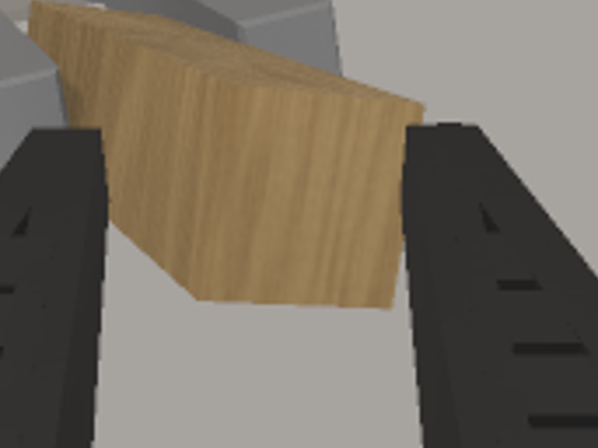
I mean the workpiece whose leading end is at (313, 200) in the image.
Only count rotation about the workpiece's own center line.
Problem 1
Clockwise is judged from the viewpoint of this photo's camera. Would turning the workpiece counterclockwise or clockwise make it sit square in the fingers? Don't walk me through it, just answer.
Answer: Counterclockwise

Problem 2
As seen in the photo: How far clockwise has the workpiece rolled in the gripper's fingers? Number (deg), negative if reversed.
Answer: 20

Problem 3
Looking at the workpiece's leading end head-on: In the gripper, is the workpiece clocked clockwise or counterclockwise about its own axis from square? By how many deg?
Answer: Clockwise, 20 degrees
